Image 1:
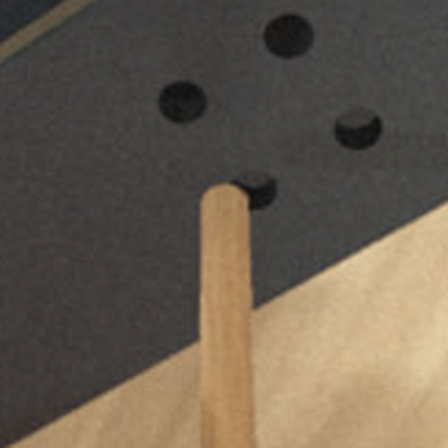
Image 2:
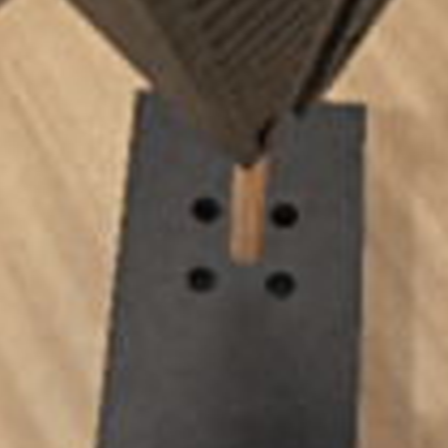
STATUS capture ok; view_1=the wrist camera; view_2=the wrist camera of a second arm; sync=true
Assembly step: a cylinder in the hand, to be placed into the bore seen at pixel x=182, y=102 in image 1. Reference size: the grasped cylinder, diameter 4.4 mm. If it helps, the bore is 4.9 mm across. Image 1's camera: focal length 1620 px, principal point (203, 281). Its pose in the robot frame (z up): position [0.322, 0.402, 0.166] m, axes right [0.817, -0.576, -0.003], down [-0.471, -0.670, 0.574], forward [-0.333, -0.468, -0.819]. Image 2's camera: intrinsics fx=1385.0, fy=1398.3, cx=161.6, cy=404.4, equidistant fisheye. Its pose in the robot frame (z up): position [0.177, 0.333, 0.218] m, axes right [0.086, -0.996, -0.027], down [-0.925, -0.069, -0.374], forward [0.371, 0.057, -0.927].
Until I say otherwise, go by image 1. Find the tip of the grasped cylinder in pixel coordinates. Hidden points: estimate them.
(224, 202)
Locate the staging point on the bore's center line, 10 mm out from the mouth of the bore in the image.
(181, 154)
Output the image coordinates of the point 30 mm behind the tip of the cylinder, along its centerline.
(227, 402)
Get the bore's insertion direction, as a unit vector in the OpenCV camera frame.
[0.00, -0.57, 0.82]
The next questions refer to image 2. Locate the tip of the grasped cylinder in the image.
(245, 250)
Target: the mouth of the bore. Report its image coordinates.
(200, 279)
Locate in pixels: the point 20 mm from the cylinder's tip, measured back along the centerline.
(249, 180)
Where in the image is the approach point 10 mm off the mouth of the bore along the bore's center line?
(200, 249)
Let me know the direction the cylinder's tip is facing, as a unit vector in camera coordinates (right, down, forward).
[0.03, 0.37, 0.93]
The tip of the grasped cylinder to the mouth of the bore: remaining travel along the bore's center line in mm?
10 mm
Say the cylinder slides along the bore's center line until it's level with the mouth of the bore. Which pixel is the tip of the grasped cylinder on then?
(243, 281)
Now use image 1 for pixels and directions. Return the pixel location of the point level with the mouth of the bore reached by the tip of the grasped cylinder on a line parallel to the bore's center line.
(224, 149)
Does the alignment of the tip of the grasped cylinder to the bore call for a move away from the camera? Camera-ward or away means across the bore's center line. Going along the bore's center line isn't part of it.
No
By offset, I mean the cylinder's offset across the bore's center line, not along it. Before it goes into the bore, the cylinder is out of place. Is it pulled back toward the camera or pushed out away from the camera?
Pushed out
